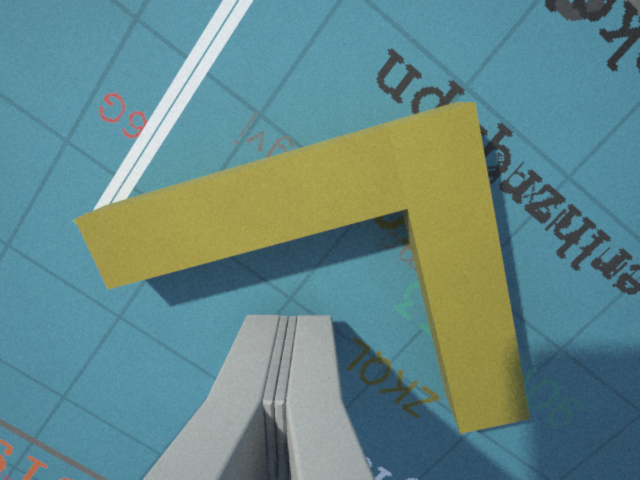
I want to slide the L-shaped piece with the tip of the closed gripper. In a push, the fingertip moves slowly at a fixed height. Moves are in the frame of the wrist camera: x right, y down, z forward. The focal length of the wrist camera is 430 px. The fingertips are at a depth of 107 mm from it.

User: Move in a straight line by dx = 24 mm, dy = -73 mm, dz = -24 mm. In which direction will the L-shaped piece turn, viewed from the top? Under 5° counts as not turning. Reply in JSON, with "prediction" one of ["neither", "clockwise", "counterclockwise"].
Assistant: {"prediction": "clockwise"}

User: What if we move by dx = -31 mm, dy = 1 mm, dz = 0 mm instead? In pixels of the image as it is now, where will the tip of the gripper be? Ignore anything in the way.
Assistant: [168, 355]
